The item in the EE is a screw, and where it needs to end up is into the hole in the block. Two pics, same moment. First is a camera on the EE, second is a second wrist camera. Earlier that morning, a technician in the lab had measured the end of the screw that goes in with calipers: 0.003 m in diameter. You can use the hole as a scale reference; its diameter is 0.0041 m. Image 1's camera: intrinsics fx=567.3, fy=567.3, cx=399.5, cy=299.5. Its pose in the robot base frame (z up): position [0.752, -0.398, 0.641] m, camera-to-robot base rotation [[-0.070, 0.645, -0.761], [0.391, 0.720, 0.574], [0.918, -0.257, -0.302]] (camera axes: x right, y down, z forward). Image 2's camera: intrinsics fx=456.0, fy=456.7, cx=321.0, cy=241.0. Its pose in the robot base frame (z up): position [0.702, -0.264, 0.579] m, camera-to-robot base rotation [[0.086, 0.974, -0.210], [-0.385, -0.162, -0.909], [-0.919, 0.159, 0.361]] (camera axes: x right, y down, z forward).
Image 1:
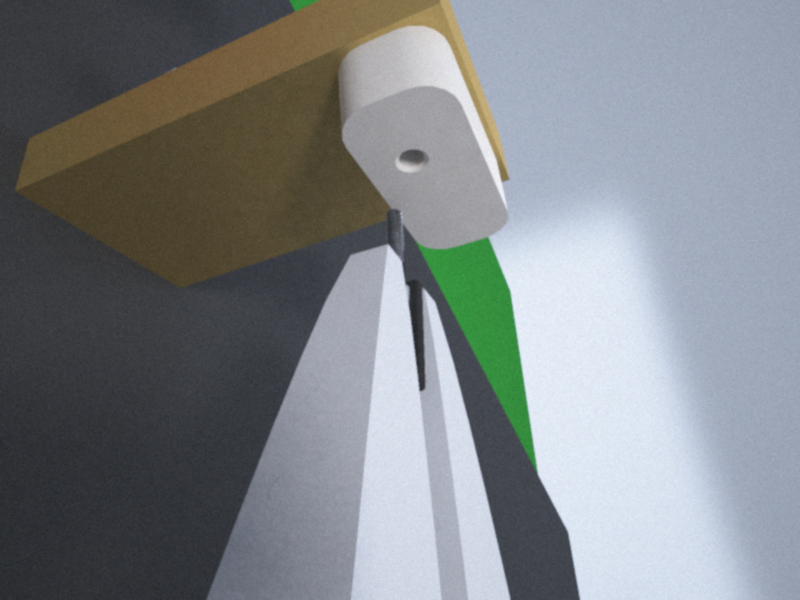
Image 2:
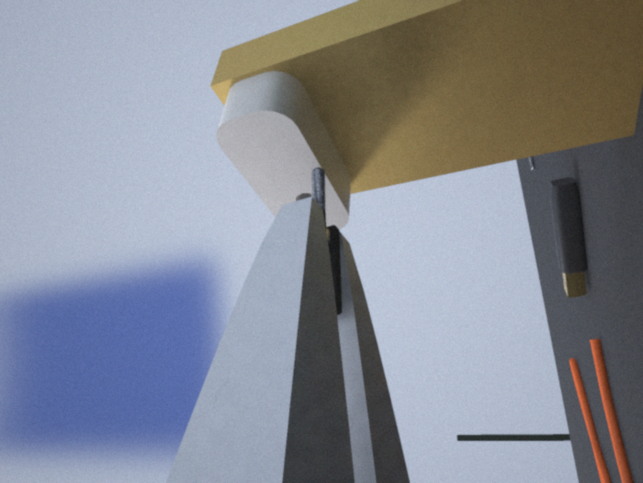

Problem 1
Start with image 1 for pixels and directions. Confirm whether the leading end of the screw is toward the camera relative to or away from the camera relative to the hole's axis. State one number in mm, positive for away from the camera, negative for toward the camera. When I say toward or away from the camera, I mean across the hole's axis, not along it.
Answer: 11

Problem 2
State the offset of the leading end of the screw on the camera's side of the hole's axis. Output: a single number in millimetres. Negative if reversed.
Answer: -11
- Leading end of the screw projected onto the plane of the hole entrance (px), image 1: (394, 207)
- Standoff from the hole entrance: 1 mm

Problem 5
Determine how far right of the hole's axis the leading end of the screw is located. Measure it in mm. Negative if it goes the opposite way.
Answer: -4
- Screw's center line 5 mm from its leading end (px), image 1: (394, 235)

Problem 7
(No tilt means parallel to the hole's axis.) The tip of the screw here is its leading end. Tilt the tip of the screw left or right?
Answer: Left

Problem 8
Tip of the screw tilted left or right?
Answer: Right
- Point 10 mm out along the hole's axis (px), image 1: (419, 212)
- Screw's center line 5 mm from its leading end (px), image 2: (318, 189)
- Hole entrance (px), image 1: (412, 161)
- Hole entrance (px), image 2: (306, 200)
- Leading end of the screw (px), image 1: (394, 213)
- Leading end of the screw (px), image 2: (318, 171)
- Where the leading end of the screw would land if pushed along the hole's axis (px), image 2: (318, 167)
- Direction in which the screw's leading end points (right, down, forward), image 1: [-0.01, -0.86, 0.51]

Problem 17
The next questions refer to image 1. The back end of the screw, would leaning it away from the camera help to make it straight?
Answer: Yes

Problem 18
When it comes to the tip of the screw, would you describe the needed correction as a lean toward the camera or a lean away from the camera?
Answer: Toward
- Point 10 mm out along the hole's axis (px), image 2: (302, 233)

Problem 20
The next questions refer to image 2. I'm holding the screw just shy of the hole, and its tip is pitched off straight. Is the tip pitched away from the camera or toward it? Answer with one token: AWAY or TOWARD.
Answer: TOWARD

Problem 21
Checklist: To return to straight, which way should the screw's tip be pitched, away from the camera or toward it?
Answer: The tip should be pitched 3° away from the camera.

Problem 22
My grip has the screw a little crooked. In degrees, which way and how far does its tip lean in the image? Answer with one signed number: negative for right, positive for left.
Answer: 5°

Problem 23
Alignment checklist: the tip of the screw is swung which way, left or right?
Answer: left
